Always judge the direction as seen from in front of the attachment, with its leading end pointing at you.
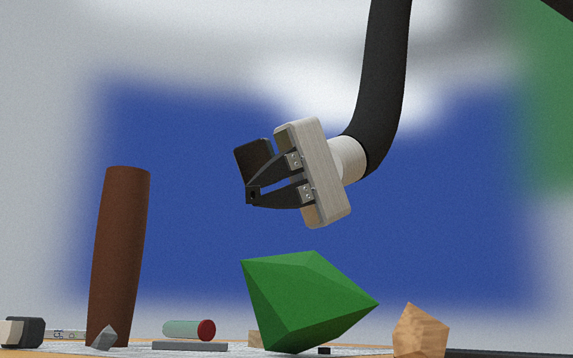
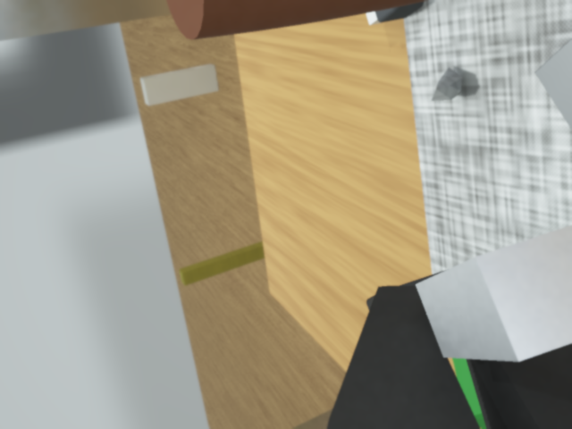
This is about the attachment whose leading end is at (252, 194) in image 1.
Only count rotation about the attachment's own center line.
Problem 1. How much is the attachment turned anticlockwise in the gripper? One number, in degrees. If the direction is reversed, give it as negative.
-18

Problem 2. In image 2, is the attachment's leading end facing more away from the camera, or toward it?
Away

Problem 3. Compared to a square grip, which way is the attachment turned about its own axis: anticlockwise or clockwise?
Clockwise
